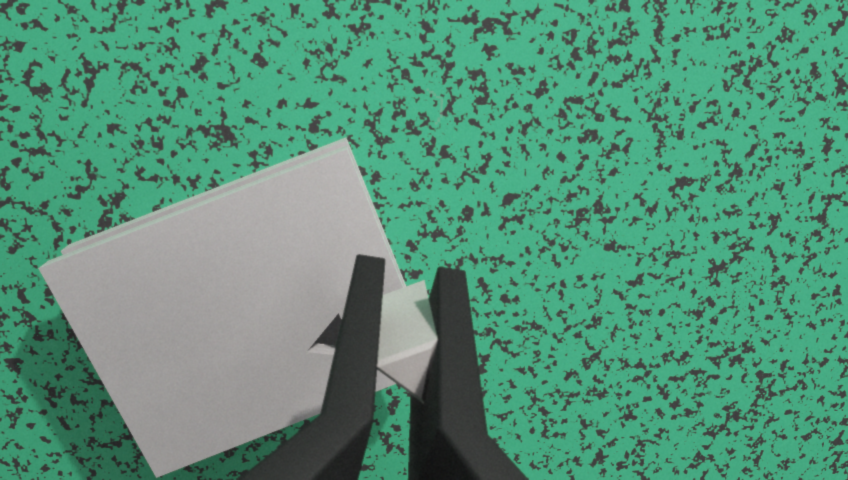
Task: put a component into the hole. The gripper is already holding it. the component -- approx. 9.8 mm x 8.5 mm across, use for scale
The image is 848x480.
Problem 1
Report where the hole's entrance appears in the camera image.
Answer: (334, 341)
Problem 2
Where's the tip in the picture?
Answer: (402, 303)
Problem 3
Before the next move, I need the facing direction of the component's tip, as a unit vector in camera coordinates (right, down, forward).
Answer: [-0.08, -0.28, 0.96]
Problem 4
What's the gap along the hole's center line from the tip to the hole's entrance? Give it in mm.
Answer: 18 mm
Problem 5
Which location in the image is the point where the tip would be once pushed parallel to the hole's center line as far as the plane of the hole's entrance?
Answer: (394, 270)
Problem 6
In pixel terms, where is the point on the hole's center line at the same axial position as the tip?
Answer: (333, 383)
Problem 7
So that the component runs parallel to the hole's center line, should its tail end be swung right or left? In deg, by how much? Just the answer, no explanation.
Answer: 2° right
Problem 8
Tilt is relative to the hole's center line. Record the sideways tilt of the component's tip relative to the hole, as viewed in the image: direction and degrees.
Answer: Right, 2°
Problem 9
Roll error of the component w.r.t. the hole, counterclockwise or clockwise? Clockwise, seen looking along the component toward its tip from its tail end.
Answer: clockwise
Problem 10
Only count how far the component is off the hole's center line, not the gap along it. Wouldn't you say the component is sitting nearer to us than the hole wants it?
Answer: Yes
